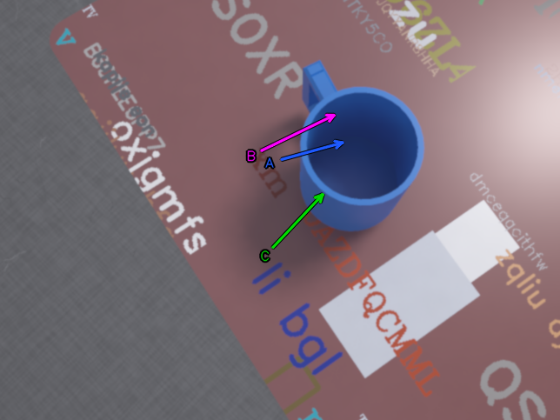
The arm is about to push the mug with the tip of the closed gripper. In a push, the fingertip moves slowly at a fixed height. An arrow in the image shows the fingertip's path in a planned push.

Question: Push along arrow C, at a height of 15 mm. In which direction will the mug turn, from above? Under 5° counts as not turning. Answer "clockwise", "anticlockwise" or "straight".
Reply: straight
